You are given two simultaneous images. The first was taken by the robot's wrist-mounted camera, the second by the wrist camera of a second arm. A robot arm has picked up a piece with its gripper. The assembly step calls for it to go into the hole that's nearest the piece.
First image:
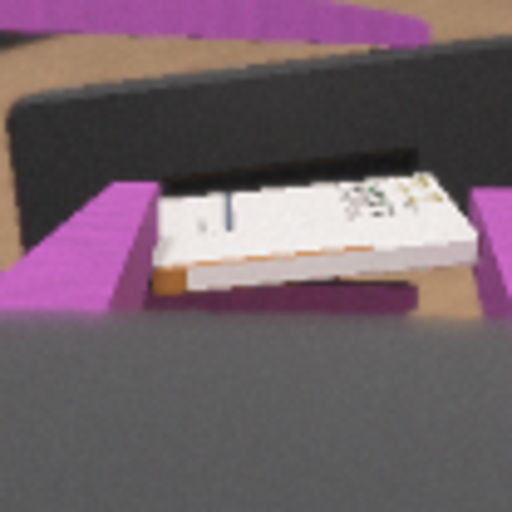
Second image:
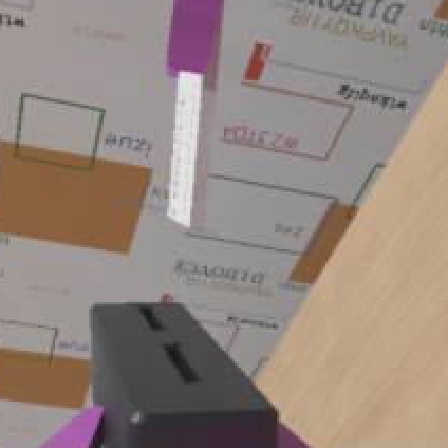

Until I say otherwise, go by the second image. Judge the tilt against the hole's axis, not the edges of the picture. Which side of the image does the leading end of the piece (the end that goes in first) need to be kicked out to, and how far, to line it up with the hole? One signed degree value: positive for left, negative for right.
-4°
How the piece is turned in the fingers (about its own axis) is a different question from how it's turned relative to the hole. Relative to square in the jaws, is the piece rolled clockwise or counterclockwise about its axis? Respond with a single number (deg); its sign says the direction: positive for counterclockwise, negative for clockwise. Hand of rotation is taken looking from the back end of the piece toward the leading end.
6
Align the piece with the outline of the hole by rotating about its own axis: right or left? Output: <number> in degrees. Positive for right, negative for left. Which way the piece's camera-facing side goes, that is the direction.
2
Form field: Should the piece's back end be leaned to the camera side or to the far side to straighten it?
The back end should be leaned 2° to the camera side.
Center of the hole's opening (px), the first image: (291, 180)
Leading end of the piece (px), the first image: (296, 198)
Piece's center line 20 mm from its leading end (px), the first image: (308, 238)
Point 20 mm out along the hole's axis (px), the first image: (295, 196)
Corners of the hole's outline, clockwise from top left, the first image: (168, 183), (411, 153), (413, 177), (171, 207)
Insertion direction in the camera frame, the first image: [-0.06, -0.06, 1.00]
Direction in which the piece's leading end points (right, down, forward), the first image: [-0.08, -0.13, 0.99]
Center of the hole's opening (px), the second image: (182, 361)
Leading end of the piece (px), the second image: (184, 223)
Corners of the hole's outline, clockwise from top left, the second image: (163, 344), (177, 343), (204, 381), (187, 381)
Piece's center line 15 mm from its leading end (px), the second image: (192, 120)
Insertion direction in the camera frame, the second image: [-0.01, 0.96, 0.29]
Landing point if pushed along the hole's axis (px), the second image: (182, 360)
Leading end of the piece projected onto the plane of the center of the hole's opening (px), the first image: (292, 180)
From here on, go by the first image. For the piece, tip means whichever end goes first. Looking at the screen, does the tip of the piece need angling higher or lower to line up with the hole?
Lower
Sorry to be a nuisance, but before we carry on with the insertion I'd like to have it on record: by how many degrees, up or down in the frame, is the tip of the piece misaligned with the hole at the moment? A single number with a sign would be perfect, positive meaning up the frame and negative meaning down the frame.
+4°
